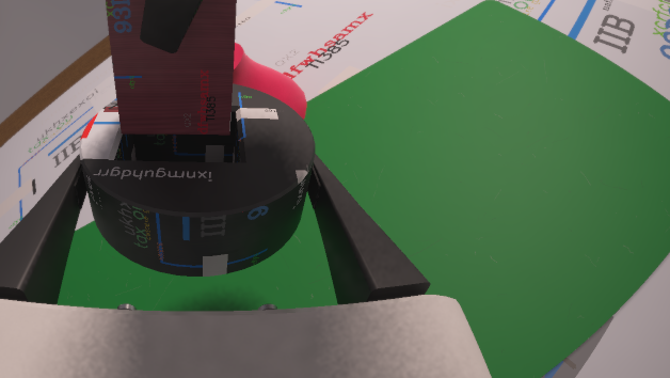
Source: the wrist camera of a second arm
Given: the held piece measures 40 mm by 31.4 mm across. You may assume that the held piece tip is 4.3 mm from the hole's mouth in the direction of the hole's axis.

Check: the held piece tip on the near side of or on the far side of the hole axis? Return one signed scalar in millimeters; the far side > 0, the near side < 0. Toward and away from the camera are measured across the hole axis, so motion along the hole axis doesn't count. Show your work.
Tip at [177, 111], hole at [179, 130]
Gap along the axis ≈ 4.3 mm
Pushed straight in, it lands at [178, 120]
Its miss has a component of 9.8 px to the far side
Scale that way ≈ 1.34 px/mm
Offset = 9.8 / 1.34 = 7.3 mm
Final answer: 7.3
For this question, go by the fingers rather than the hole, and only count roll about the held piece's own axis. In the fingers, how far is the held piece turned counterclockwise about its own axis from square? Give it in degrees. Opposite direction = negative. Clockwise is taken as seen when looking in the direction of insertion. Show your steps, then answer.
Across its tip, its midline runs from [128, 111] to [228, 111]
Square in the fingers, that would run from [130, 106] to [227, 116]
So it's rolled about 10° counterclockwise
Final answer: 10
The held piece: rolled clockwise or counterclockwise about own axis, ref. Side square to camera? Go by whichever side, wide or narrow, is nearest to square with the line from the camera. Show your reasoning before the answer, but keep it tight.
Across its tip, its midline runs from [128, 111] to [228, 111]
Square to the camera, that would run from [127, 113] to [227, 109]
So it's rolled about 5° clockwise
Final answer: Clockwise
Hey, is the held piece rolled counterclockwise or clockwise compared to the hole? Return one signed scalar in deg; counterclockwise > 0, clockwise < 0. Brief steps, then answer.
Across its tip, its midline runs from [128, 111] to [228, 111]
Matched to the hole, that would run from [128, 110] to [228, 112]
So it's rolled about 1° counterclockwise
Final answer: 1
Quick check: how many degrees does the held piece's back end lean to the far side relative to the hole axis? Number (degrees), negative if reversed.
-3
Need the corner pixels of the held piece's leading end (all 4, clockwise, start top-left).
[134, 91], [226, 92], [229, 135], [121, 134]
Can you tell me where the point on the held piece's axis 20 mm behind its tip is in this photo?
[176, 66]
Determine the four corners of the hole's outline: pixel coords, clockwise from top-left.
[130, 106], [236, 107], [241, 159], [113, 157]
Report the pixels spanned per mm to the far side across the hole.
1.4
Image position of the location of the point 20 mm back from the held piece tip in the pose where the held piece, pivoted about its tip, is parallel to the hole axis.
[176, 65]
